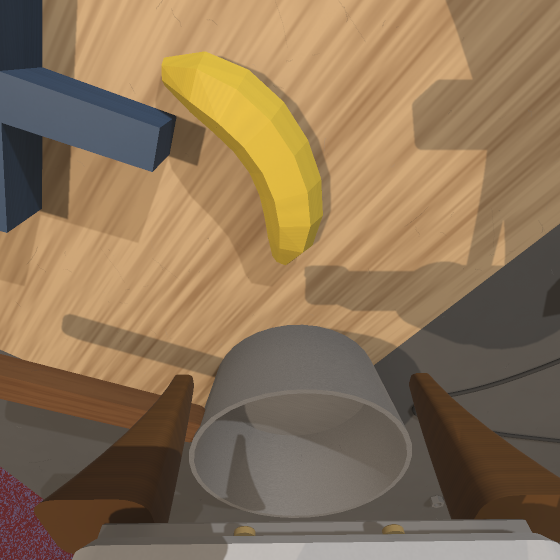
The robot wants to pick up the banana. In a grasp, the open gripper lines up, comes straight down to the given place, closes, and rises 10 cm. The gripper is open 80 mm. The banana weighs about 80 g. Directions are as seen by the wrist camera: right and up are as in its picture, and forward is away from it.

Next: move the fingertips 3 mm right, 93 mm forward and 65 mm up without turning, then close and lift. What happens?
It's held firmly, and lifts cleanly.
